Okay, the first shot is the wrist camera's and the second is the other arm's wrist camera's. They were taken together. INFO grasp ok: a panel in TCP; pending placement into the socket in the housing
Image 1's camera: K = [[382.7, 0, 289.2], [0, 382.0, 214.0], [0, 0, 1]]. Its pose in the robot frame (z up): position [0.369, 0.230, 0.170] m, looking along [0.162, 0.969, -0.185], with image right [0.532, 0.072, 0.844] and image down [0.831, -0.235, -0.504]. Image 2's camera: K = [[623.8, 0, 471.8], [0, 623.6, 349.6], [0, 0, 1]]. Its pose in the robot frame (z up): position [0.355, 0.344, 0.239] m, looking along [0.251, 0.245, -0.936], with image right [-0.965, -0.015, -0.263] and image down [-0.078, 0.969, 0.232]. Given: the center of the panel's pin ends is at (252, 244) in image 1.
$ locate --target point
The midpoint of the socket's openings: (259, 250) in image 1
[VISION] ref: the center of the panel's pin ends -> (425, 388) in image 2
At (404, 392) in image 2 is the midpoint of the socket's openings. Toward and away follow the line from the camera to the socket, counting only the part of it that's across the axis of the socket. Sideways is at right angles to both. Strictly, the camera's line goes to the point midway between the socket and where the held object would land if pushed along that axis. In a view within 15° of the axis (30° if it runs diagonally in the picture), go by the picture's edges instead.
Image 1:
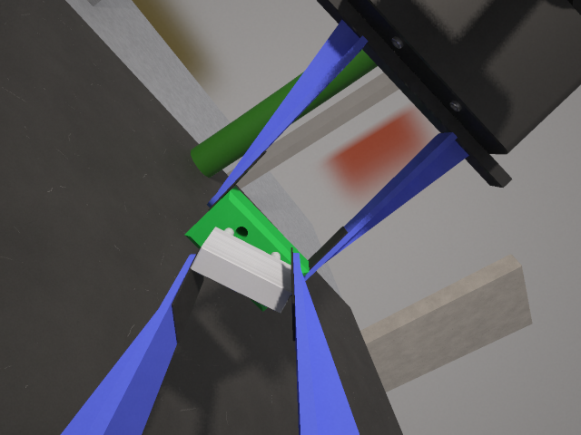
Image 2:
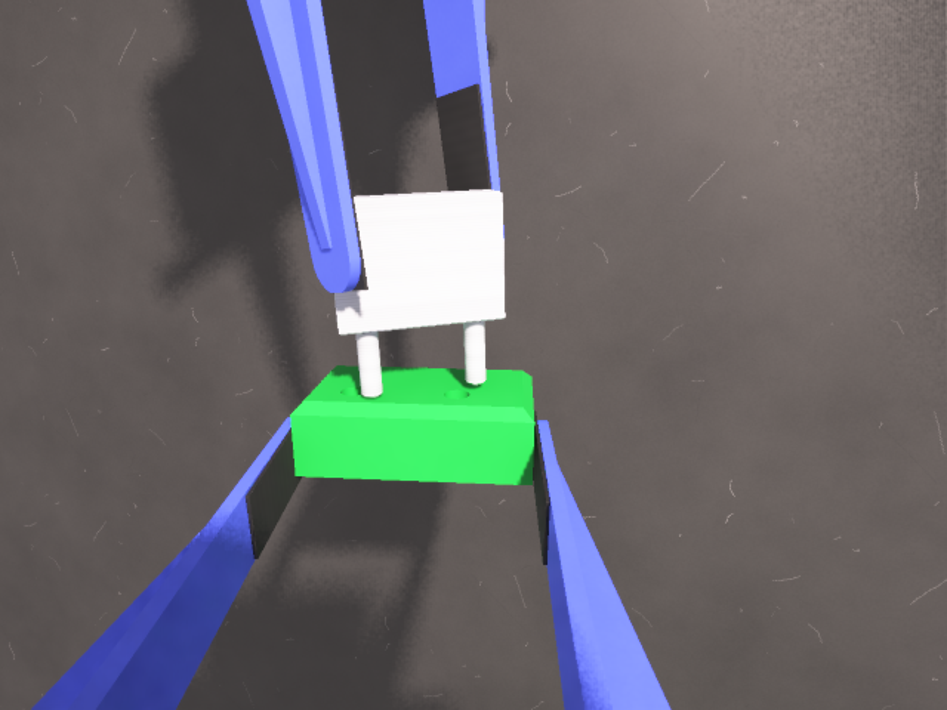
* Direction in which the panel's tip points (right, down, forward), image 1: [-0.01, -0.22, 0.97]
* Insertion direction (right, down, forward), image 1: [0.04, -0.22, 0.98]
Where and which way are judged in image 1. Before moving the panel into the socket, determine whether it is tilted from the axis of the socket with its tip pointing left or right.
Left
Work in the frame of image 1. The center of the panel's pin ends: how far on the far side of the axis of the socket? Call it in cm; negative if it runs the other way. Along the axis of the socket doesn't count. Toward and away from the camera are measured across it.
-0.18
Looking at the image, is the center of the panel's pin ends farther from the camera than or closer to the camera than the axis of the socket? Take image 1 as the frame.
Closer
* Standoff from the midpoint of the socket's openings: 0.11 cm
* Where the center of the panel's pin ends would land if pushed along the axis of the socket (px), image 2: (425, 393)
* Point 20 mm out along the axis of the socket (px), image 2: (402, 300)
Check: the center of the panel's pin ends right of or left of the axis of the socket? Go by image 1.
Left
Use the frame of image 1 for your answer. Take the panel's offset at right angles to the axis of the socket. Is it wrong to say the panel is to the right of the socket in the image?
Yes
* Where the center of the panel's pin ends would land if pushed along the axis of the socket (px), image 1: (252, 243)
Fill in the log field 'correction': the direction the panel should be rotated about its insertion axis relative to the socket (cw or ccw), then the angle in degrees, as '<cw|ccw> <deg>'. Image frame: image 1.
cw 18.1
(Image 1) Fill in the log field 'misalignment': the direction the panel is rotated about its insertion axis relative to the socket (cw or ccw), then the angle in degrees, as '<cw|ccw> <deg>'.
ccw 18.1
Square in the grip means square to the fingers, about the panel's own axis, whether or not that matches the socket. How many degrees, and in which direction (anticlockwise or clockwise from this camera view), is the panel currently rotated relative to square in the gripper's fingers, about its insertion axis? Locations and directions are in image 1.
29.3°, clockwise
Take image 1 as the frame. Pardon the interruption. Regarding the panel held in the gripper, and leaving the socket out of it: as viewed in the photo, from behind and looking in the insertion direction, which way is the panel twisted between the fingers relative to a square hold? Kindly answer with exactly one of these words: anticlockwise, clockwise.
clockwise
